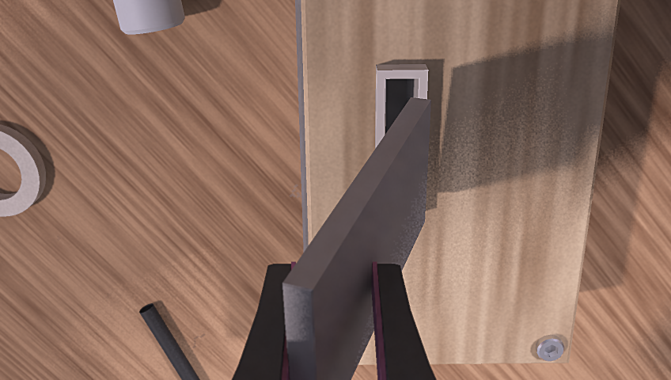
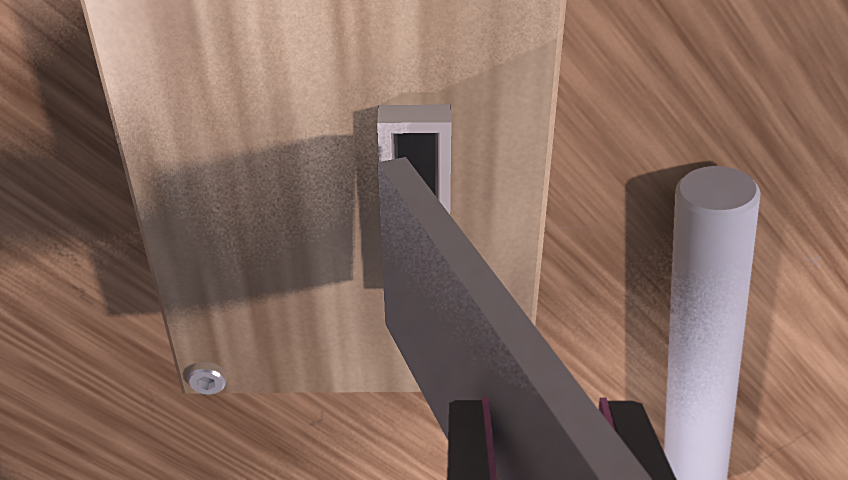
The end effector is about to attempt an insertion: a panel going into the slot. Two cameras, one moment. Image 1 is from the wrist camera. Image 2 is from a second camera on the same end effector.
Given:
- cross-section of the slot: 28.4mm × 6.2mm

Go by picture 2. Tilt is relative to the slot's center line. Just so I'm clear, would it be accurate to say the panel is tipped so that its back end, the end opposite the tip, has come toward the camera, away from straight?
Yes
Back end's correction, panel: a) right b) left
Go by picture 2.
b
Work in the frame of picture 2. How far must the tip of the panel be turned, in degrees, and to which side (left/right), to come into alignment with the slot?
20 degrees, right
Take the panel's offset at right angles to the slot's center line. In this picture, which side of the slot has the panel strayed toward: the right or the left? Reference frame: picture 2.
It has strayed toward the left.
